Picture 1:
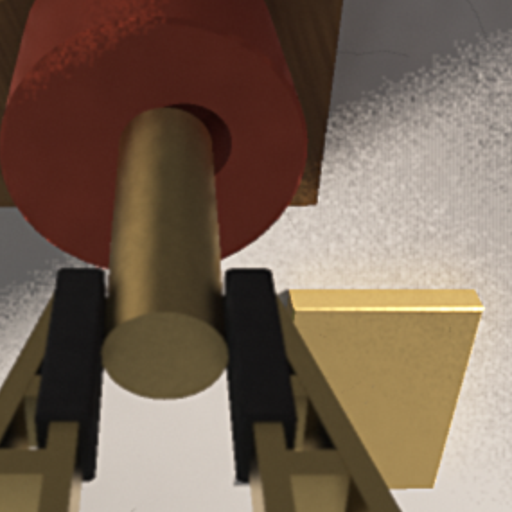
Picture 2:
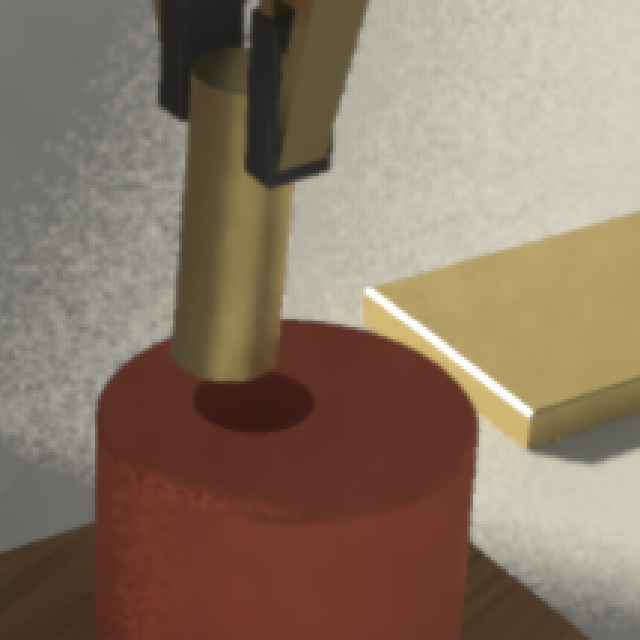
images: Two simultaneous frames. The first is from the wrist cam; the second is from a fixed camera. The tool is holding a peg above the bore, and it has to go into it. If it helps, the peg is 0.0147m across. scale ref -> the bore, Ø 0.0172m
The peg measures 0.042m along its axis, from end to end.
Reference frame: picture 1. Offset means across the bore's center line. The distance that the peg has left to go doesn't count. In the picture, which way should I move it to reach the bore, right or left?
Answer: right
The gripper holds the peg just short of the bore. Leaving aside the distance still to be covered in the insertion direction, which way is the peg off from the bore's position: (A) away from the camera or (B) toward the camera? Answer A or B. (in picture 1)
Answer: B
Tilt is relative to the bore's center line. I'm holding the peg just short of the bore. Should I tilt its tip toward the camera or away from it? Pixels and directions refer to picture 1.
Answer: Away from the camera.
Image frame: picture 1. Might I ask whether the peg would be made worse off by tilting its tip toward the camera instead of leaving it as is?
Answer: Yes
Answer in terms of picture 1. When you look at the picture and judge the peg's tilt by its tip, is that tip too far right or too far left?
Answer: The tip is too far right.
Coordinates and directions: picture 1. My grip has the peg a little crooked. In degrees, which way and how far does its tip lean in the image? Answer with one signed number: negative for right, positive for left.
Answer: -2°
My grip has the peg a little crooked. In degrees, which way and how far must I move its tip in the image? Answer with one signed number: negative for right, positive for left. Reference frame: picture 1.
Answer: 2°
